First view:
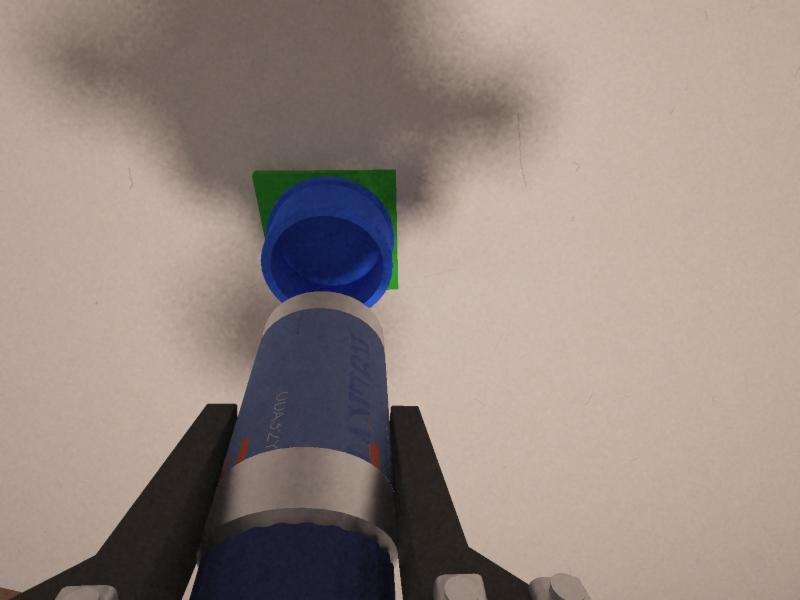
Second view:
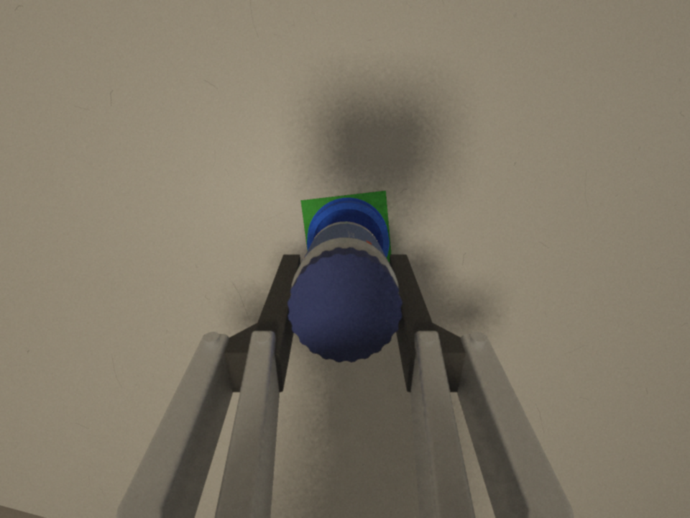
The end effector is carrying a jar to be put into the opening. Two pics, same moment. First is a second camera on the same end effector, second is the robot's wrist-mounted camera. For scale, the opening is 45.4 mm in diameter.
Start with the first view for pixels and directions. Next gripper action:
It's lined up and straight, so push it straight in.
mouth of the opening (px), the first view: (327, 268)
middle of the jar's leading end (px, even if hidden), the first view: (325, 337)
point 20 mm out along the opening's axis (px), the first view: (324, 295)
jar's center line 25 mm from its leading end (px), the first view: (318, 393)
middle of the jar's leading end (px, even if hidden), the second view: (345, 257)
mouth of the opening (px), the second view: (348, 244)
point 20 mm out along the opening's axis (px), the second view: (348, 249)
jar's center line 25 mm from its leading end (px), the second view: (345, 267)
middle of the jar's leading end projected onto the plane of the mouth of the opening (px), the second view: (345, 243)
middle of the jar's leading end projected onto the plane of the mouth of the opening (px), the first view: (332, 269)

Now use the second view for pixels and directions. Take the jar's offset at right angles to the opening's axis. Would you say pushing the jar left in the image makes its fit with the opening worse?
Yes

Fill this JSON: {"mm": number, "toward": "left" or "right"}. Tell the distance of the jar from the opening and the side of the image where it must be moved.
{"mm": 1.9, "toward": "right"}
